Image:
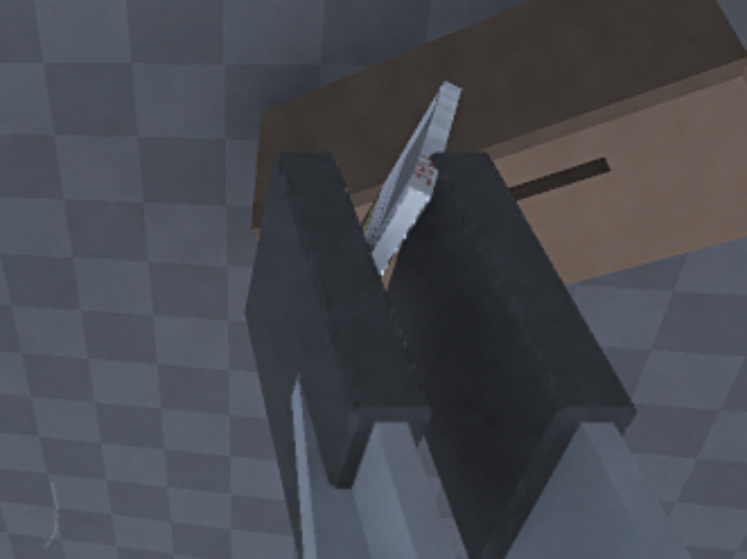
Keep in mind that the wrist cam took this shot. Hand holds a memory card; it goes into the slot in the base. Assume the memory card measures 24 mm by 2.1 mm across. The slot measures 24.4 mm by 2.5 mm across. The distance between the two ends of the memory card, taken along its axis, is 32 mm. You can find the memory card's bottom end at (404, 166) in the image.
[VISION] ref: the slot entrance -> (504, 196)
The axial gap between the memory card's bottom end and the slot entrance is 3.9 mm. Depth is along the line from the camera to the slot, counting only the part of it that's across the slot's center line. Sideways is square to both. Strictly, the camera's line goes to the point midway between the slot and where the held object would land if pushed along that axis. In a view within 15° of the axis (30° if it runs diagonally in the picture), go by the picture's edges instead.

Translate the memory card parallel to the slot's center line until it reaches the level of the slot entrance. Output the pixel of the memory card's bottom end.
(402, 147)

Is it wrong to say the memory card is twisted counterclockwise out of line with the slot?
No

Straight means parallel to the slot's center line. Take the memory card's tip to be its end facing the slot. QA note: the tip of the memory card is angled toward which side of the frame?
Right

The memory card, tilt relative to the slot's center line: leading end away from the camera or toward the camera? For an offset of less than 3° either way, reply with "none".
Away

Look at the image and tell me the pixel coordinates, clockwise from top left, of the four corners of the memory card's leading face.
(444, 80), (461, 88), (367, 244), (352, 236)

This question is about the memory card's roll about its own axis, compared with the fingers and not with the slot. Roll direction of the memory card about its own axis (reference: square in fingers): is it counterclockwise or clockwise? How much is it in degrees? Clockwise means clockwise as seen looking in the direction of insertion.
Clockwise, 18°

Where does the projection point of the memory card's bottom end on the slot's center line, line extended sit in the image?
(508, 216)

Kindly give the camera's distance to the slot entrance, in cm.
14.0 cm

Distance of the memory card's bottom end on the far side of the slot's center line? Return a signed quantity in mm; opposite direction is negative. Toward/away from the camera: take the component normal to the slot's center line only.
-10.3

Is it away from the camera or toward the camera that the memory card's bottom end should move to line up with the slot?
Away

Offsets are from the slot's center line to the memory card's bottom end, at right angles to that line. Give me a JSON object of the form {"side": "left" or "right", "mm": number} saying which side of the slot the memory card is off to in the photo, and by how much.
{"side": "left", "mm": 11.1}

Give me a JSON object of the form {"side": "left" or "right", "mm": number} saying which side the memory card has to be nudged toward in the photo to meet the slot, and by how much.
{"side": "right", "mm": 11.1}

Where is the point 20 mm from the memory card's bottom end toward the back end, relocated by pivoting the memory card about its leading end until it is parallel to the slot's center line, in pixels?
(414, 279)
